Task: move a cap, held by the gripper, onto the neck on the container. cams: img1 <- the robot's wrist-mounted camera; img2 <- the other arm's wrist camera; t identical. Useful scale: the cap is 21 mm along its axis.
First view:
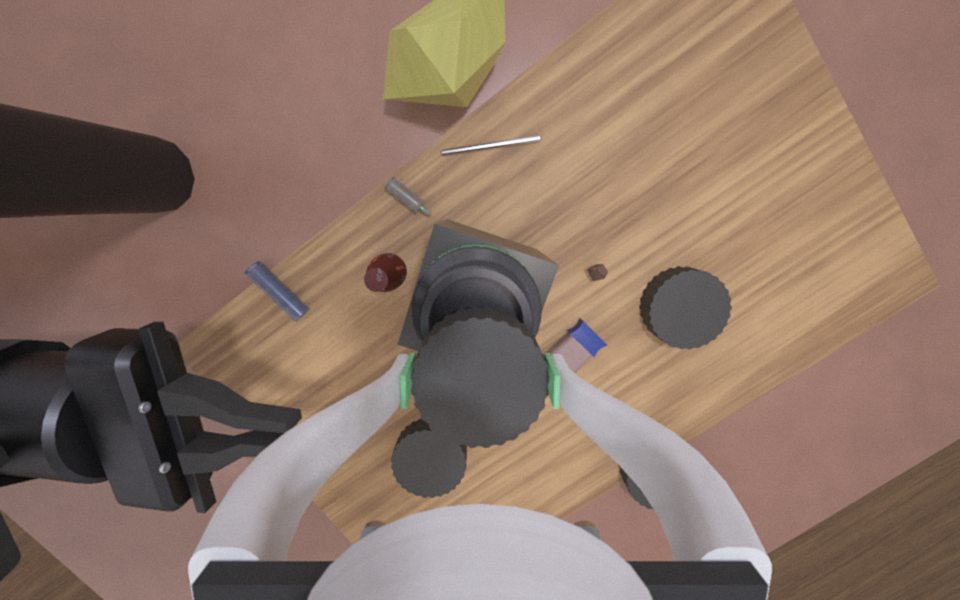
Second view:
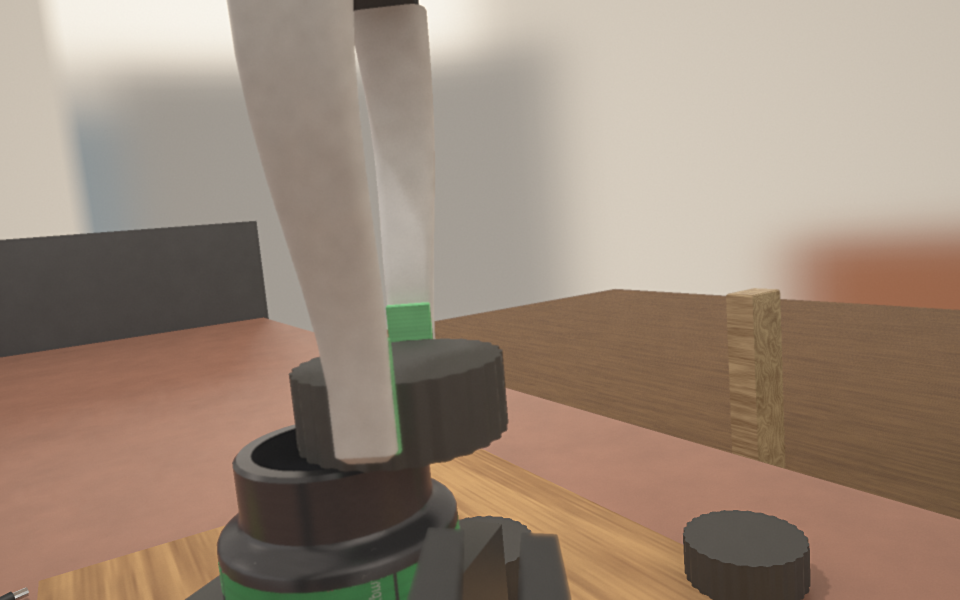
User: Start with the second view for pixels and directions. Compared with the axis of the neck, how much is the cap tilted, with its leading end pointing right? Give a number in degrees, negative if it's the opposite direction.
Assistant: 0
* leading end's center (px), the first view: x=480, y=367
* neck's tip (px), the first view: x=476, y=323
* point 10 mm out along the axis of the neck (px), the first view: x=475, y=329
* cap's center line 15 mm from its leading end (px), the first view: x=480, y=379
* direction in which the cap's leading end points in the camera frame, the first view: [0.00, -0.21, 0.98]
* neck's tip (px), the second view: x=331, y=441
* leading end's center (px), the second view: x=405, y=431
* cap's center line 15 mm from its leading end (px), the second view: x=399, y=380
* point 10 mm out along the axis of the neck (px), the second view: x=327, y=407
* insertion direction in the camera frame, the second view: [0.08, 0.99, 0.12]
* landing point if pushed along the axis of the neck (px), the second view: x=405, y=435
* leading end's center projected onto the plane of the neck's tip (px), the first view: x=480, y=366
